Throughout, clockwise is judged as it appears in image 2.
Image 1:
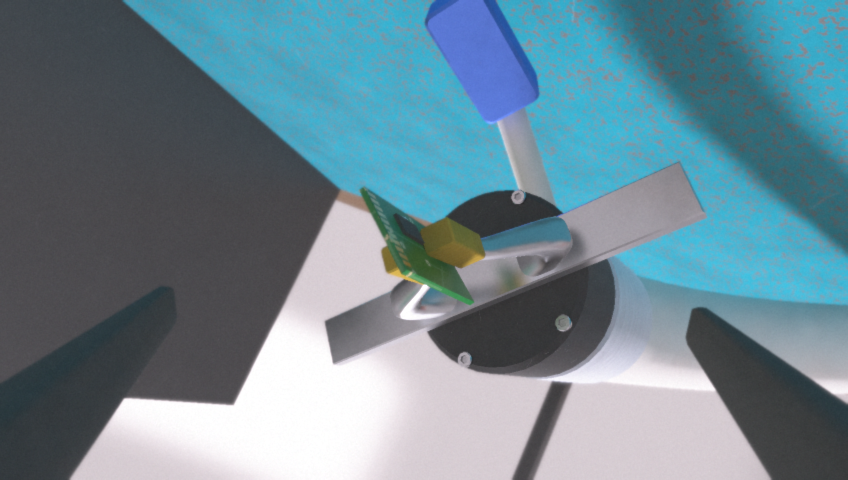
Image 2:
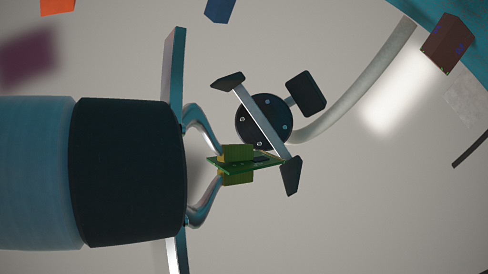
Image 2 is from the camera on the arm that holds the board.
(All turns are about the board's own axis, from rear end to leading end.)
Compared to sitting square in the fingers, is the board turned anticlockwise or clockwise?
clockwise
